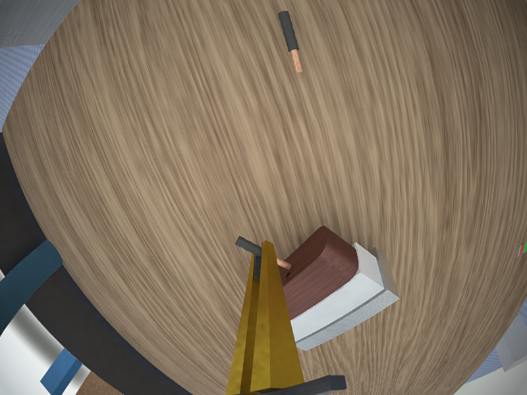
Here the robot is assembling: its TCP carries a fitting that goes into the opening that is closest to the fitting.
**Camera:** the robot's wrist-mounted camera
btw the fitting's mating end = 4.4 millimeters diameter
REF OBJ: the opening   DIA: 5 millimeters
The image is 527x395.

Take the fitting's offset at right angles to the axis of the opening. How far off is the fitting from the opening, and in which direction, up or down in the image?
5.3 mm up
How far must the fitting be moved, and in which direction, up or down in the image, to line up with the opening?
5.3 mm down
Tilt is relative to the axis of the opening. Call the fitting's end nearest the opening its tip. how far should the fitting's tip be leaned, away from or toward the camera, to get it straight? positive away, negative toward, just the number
+9°
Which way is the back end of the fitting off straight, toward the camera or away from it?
Away from the camera, by 9°.
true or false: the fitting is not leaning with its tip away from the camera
true
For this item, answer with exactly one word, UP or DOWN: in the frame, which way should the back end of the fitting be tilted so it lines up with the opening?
UP
